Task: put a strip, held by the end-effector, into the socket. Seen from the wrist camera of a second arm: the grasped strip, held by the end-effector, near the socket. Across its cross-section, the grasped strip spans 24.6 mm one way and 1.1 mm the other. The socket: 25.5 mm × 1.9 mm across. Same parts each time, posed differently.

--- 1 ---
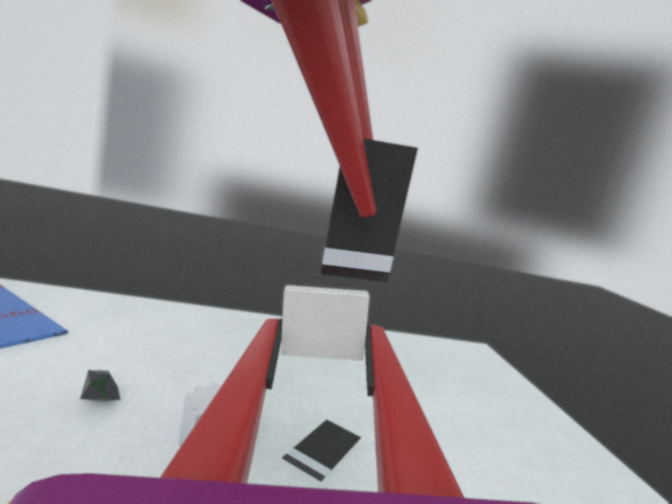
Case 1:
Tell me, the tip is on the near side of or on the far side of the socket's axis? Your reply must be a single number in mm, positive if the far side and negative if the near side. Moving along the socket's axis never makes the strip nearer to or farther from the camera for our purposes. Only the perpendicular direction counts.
6.0
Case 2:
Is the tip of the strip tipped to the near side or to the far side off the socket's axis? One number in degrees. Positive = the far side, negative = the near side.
9
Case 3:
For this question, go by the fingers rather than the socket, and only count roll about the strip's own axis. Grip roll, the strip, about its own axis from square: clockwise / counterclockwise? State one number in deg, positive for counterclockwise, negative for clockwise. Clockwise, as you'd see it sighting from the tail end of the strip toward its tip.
21
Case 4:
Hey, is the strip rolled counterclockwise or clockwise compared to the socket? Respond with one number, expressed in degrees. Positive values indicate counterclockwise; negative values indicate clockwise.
8
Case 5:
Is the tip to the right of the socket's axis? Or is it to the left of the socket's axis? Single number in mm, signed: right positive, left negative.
9.3
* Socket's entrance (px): (326, 290)

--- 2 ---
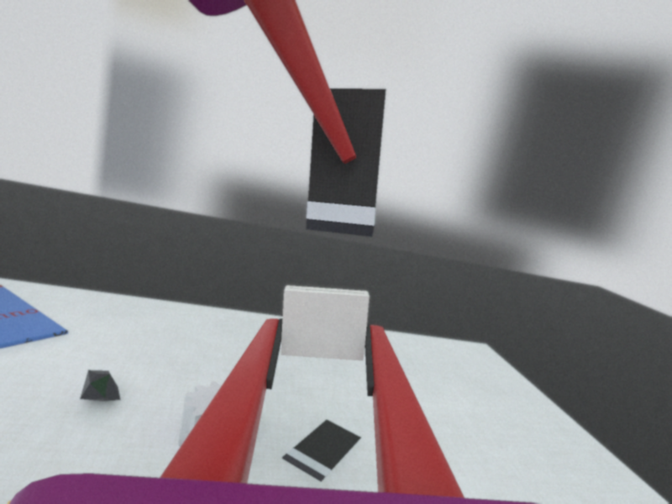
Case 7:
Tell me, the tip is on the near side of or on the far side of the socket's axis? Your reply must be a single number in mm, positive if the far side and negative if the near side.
4.8
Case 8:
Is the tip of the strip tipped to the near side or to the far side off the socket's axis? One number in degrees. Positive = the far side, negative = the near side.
0
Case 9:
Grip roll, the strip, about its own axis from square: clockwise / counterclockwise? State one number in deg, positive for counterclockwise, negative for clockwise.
-19
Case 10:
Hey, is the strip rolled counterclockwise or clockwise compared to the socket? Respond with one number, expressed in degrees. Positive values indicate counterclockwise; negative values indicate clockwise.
-19
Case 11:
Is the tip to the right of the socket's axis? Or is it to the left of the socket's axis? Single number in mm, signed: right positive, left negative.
2.7
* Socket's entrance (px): (326, 290)

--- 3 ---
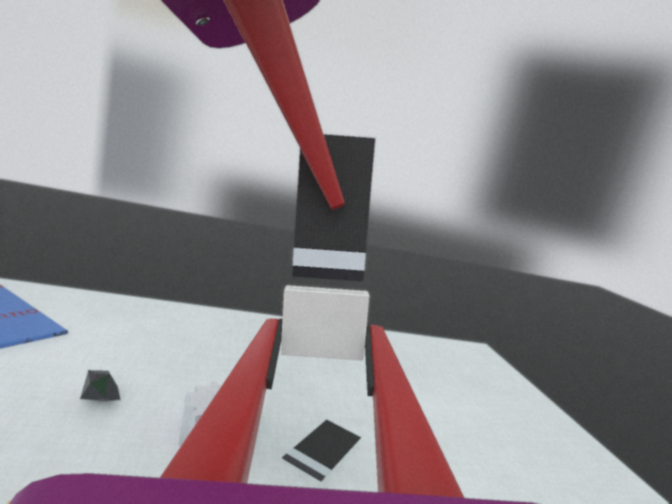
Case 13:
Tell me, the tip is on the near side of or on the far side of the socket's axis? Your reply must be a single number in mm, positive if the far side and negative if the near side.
0.0
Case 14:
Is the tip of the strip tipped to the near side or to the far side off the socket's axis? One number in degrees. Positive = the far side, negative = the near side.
0
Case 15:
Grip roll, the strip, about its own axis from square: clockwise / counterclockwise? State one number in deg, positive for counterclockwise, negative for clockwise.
0
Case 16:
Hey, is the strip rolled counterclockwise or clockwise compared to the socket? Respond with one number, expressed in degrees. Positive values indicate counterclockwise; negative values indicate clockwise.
0
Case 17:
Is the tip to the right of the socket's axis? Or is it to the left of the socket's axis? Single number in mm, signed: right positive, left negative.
0.0
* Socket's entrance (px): (326, 290)
